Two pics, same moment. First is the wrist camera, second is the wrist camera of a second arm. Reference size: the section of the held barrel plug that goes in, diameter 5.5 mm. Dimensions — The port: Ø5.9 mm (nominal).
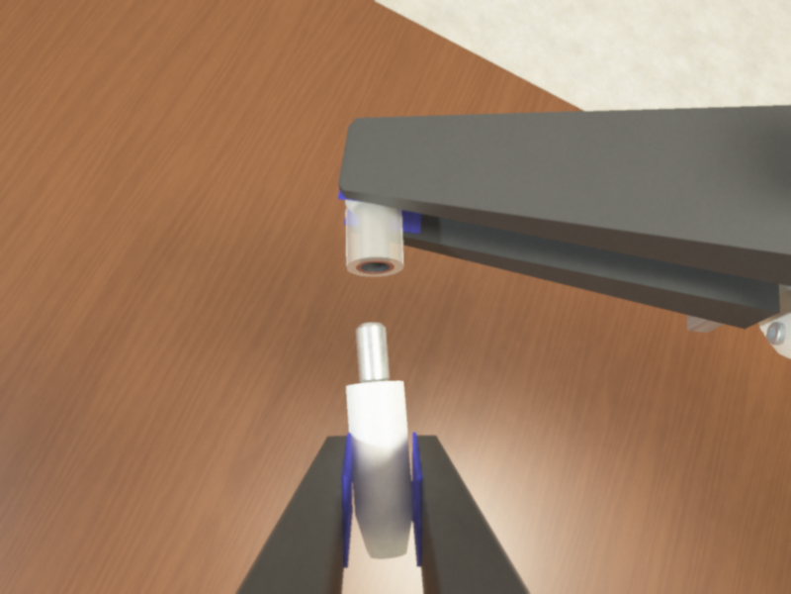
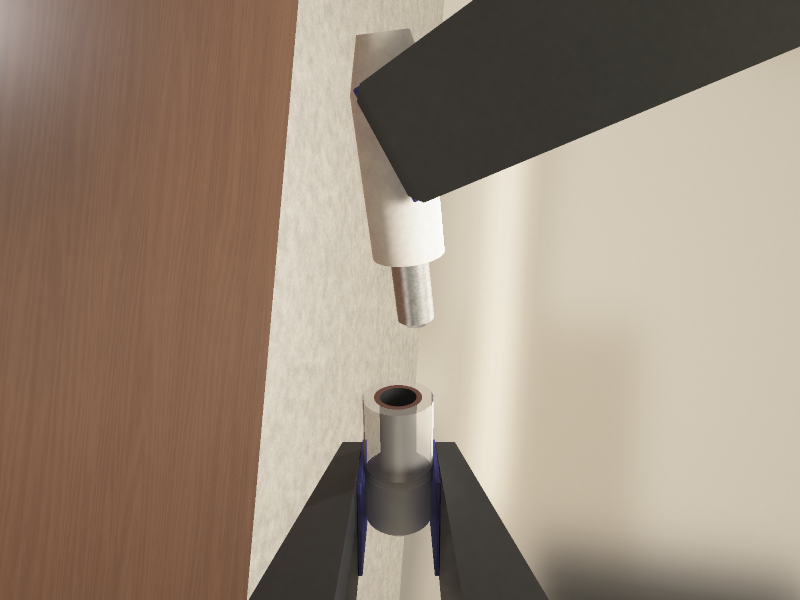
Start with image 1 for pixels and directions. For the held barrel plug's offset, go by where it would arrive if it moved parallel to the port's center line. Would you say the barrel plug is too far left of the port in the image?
Yes

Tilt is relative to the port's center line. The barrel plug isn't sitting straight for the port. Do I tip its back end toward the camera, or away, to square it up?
Toward

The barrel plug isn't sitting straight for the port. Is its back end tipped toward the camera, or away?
Away

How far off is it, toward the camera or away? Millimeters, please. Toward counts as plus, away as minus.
+3 mm

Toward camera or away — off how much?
3 mm toward the camera.

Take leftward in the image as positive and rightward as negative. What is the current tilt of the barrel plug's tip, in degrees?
2.9°

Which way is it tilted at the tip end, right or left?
left
